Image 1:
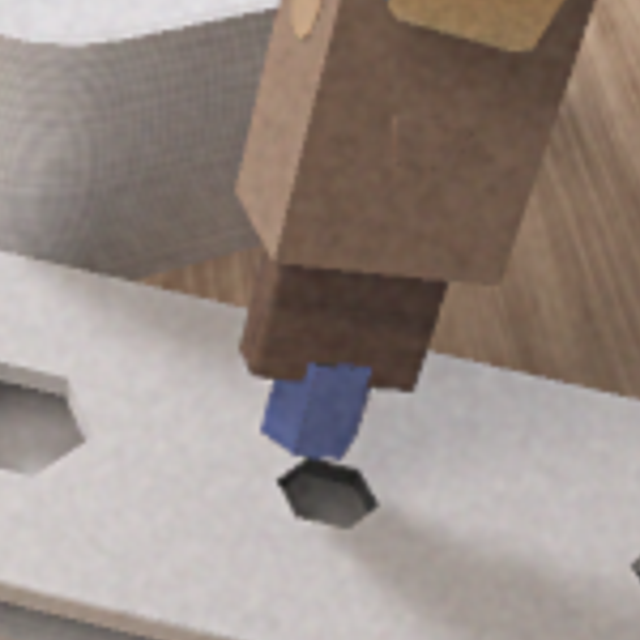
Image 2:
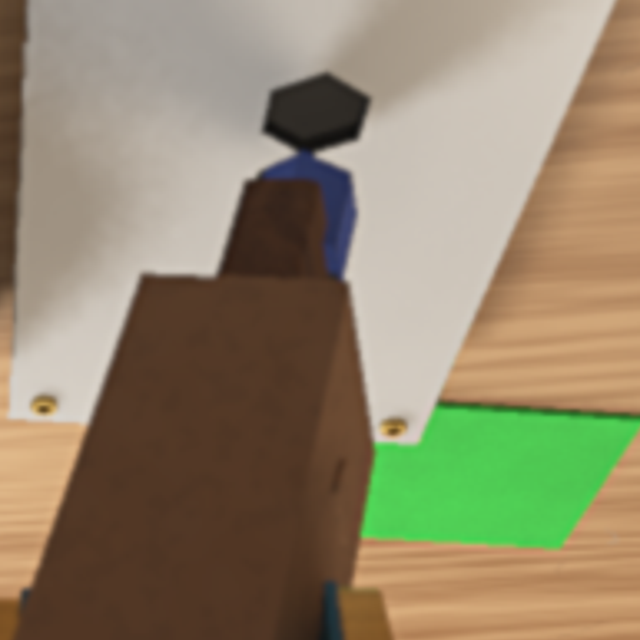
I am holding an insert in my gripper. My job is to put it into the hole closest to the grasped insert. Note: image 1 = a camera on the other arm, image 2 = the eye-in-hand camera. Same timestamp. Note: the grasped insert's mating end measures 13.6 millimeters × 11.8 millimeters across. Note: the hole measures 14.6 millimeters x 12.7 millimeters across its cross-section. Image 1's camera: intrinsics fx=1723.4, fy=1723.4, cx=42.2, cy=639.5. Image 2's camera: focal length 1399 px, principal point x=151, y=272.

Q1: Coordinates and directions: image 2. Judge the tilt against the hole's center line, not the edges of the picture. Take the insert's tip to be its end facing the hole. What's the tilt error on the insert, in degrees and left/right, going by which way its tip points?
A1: 14° right
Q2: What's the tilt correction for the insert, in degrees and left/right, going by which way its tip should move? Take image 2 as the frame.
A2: 14° left
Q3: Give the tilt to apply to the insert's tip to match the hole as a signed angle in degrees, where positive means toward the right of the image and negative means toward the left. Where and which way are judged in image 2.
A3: -14°
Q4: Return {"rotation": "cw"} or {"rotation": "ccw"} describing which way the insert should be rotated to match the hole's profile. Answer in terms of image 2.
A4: {"rotation": "cw"}
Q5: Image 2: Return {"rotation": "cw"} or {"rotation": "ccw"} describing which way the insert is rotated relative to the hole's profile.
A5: {"rotation": "ccw"}
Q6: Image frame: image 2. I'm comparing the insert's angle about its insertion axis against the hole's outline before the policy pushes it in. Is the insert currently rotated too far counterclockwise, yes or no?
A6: Yes.
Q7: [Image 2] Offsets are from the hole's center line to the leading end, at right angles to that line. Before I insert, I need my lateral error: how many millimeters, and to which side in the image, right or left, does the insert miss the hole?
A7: 1.8 mm, left
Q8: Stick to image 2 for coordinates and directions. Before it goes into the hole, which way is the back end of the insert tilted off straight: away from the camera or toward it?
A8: The back end is tilted 4° toward the camera.
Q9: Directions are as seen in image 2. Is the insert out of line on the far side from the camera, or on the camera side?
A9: On the far side from the camera, 4.5 mm.
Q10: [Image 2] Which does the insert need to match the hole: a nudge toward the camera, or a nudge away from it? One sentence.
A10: It needs a nudge toward the camera.
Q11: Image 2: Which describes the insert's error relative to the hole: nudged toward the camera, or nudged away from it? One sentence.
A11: It's nudged away from the camera.
